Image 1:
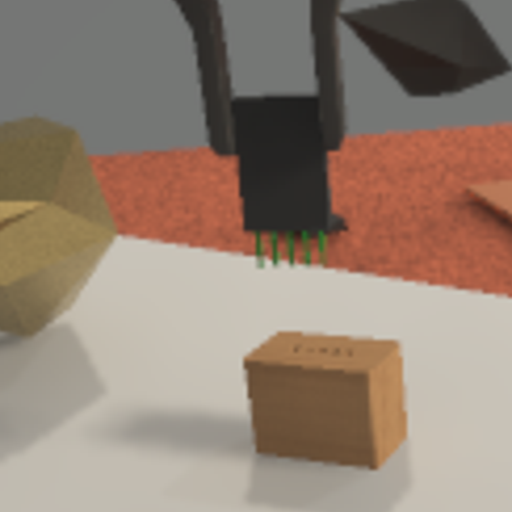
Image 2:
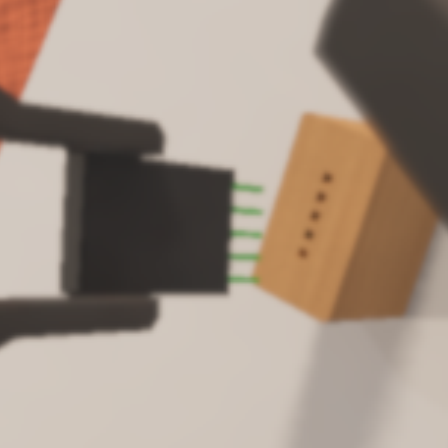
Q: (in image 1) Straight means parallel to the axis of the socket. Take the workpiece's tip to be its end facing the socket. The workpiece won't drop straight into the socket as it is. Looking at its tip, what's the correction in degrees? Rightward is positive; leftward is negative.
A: +2°
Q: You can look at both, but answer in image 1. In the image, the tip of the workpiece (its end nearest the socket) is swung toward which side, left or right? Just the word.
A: left
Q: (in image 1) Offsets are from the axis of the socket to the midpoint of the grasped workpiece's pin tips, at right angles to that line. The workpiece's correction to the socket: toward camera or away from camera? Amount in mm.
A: Away from camera, 4 mm.
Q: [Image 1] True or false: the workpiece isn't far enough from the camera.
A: True
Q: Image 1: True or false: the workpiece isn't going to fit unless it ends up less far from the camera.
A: False
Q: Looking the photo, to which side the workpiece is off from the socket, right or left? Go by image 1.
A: Left
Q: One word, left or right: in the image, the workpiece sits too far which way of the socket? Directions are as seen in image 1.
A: left
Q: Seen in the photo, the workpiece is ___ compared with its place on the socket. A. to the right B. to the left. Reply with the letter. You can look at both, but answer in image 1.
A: B
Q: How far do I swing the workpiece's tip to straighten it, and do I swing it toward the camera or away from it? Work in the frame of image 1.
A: 2°, away from the camera
